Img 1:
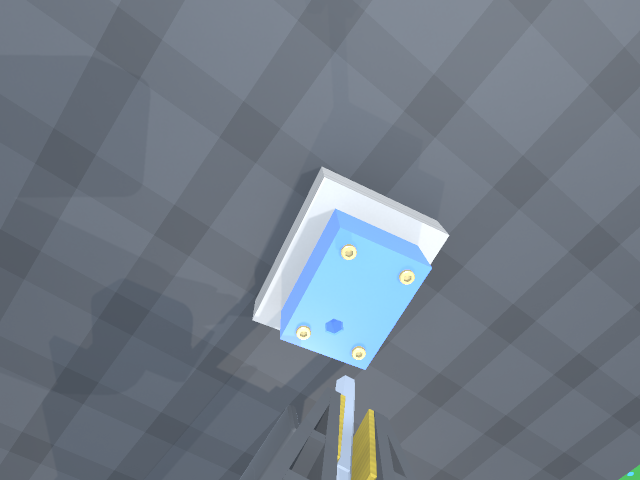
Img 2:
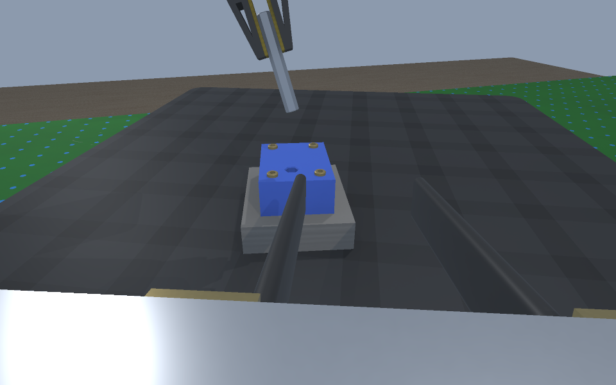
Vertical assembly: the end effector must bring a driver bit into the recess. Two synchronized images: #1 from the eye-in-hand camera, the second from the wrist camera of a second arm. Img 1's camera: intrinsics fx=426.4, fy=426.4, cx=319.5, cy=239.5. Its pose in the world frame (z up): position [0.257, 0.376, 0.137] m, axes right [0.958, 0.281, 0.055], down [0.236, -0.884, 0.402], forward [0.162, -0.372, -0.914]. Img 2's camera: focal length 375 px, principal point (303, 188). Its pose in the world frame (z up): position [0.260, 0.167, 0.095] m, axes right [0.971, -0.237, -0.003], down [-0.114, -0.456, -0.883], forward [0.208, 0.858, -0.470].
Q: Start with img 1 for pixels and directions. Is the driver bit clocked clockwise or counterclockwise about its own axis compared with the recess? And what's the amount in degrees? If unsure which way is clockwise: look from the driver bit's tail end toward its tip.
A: counterclockwise, 1 deg

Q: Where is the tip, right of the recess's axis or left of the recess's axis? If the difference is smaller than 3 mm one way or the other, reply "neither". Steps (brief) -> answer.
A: Tip at (346, 384), recess at (334, 327)
Gap along the axis ≈ 24.7 mm
Pushed straight in, it lands at (337, 327)
Its miss has a component of 2.8 px right
Scale that way ≈ 3.26 px/mm
Offset = 2.8 / 3.26 = 0.9 mm
So: neither

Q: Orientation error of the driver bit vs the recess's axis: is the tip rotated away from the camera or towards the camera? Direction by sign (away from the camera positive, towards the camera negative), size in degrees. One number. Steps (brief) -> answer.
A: If it were straight, the driver bit would be seen about 43° from end-on
It's seen about 25° from end-on
Its tail end leans 43 - 25 = 18° towards the camera, so its tip points away from the camera
So: 18

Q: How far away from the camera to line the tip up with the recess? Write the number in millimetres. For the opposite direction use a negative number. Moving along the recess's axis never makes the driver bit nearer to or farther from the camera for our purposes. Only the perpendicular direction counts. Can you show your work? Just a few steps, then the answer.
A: Img 1: tip at (346, 384), recess at (334, 327)
Img 2: tip at (292, 111), recess at (291, 169)
Let g be the gap along the axis, d the offset away from img 1's camera, and s the offset to the right in img 1
s ≈ 0.9 mm
In img 1 it looks 14.6 mm out along the axis: 0.58 g + 0.81 d = 14.6
In img 2 it looks 22.5 mm out along the axis: 0.91 g - 0.34 d + 0.25 s = 22.5
Solving: g = 24.6 mm, d = 0.4 mm
So: -0.4
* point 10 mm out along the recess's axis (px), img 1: (337, 347)
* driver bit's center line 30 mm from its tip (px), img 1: (339, 456)
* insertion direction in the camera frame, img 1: [-0.06, -0.40, 0.91]
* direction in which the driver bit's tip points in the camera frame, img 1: [0.10, -0.11, 0.99]
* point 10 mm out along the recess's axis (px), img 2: (291, 147)
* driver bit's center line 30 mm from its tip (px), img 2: (268, 30)
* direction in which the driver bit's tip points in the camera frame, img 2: [0.29, 0.92, 0.28]
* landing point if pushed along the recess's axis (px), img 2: (293, 169)
